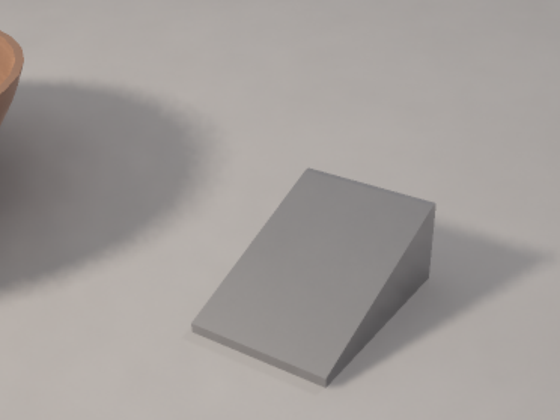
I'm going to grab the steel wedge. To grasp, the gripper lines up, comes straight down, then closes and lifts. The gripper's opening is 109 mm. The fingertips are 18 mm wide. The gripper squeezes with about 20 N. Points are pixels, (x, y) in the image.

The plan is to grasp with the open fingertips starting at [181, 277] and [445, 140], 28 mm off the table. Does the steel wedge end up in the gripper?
No
